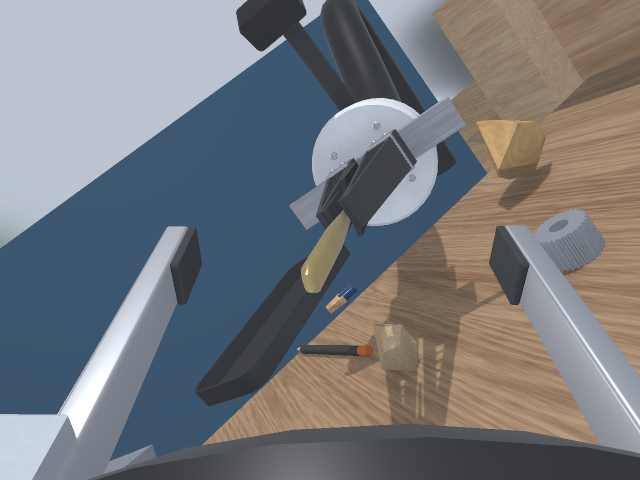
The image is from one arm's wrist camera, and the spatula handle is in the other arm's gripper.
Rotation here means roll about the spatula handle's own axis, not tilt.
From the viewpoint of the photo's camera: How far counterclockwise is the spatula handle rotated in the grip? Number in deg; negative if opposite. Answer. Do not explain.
-18

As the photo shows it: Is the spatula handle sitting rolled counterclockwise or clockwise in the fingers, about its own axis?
Clockwise

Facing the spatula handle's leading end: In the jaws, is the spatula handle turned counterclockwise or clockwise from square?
Clockwise
